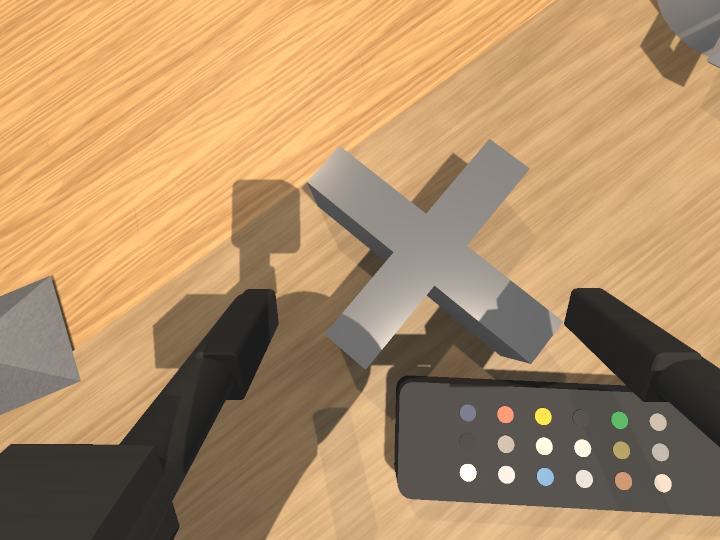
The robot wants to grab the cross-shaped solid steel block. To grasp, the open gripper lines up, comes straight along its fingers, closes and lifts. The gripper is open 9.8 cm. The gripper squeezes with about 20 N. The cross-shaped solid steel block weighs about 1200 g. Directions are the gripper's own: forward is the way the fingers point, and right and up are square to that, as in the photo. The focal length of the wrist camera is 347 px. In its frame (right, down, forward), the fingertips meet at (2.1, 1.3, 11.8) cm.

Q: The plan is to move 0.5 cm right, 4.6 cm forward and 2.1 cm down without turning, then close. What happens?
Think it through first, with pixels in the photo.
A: Open fingertips: (314, 302) and (517, 301)
Their height above the table: 0.8 cm
Way in: a finger hits the cross-shaped solid steel block at (548, 340).
Answer: A finger hits the cross-shaped solid steel block on the way in.

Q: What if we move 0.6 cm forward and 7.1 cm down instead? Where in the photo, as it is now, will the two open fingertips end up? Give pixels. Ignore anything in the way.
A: (297, 446) and (524, 448)
